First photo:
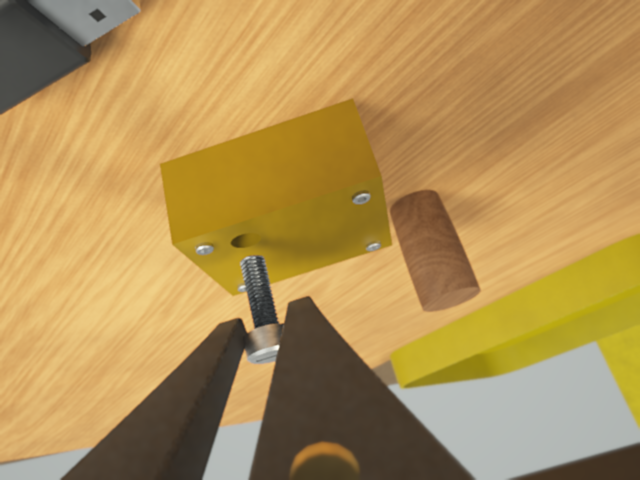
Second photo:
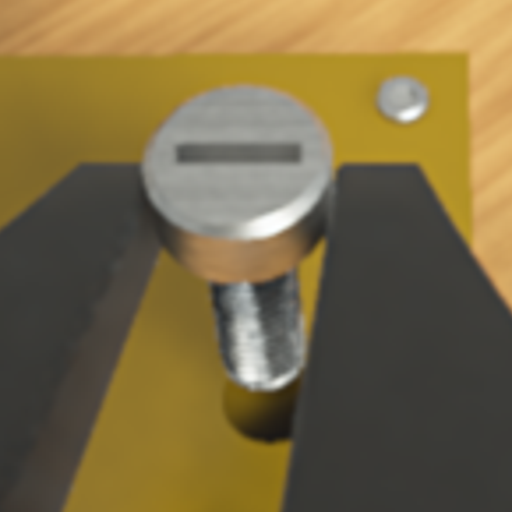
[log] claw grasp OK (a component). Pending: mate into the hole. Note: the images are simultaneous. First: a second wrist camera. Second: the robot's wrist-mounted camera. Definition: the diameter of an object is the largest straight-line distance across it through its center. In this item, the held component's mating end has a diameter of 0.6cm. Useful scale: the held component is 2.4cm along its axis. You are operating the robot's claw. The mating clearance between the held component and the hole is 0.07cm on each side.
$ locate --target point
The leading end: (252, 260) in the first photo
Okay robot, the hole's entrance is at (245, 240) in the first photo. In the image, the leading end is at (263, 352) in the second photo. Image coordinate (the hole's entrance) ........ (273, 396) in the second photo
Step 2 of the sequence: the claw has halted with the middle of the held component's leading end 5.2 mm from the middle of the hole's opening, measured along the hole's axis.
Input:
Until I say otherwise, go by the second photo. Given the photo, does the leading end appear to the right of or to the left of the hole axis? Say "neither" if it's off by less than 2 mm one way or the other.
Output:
neither

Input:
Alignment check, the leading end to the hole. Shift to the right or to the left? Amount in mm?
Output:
Right, 0.3 mm

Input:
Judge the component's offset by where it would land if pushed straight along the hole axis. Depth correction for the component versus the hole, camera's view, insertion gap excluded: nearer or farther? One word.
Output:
nearer

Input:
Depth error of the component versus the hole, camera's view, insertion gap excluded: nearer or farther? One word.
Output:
farther
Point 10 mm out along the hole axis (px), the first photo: (254, 278)
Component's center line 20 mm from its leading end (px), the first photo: (270, 340)
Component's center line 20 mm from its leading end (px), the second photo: (241, 187)
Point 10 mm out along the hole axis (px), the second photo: (263, 323)
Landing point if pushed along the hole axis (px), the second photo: (268, 389)
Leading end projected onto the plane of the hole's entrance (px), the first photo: (248, 241)

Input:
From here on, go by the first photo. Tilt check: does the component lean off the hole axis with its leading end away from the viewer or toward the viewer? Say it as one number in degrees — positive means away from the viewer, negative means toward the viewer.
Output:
0
